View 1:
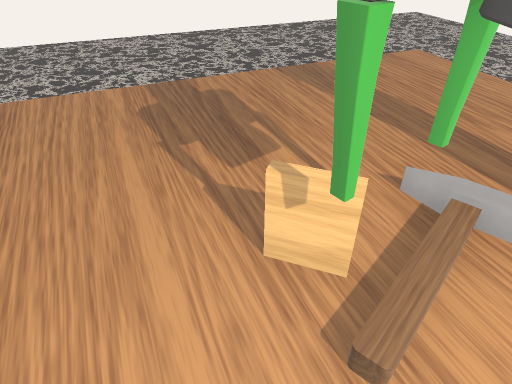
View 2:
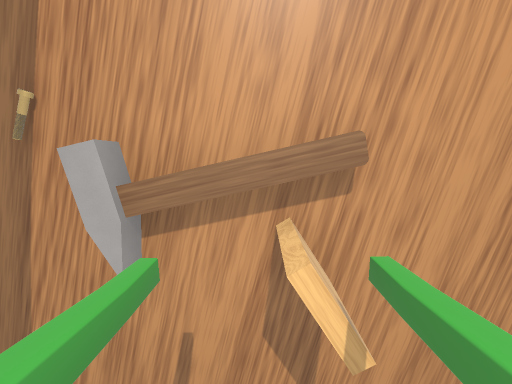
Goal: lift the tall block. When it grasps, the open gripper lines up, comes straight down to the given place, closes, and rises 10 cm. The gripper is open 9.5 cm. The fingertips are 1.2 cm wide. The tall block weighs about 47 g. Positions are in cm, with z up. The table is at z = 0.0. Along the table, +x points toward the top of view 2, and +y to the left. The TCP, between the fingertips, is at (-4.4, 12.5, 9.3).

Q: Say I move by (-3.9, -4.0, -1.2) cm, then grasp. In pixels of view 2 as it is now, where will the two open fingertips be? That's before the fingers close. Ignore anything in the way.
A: (248, 326) and (428, 326)

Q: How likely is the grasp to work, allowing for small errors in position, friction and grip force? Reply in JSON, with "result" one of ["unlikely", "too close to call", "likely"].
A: {"result": "likely"}

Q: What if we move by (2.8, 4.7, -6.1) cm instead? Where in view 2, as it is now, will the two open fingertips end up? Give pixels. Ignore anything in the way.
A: (129, 189) and (263, 187)

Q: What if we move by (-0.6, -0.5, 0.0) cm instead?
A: (171, 281) and (380, 280)

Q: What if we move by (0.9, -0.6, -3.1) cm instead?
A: (191, 229) and (354, 227)

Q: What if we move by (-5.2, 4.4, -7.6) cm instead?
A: (153, 281) and (266, 280)

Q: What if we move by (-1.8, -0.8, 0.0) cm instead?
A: (178, 306) and (384, 306)

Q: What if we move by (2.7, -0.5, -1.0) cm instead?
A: (174, 207) and (374, 204)

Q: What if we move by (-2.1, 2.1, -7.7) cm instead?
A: (178, 245) and (295, 244)
